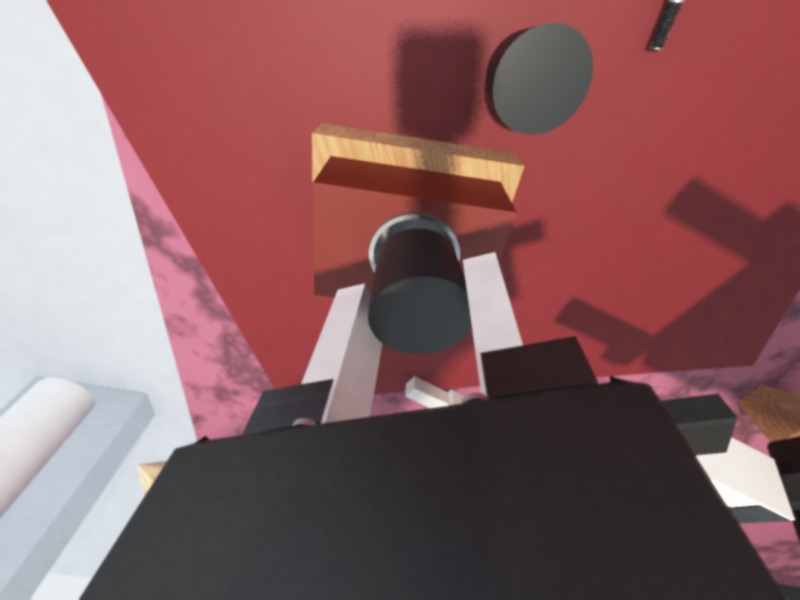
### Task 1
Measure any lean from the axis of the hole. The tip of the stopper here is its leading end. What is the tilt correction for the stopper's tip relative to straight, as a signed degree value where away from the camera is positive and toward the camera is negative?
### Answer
+4°

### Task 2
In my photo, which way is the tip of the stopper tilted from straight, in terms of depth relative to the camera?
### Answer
Toward the camera

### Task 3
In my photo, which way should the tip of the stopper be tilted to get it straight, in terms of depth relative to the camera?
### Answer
Away from the camera

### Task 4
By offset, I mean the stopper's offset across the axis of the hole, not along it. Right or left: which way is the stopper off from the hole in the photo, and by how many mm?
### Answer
Right, 1.0 mm

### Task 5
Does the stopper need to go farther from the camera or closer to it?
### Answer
Farther from the camera, by 1.4 mm.

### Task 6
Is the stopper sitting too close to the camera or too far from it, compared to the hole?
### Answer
Too close

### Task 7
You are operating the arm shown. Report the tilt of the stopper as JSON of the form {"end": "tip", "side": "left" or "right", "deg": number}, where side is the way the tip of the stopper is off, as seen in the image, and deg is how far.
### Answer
{"end": "tip", "side": "left", "deg": 3}
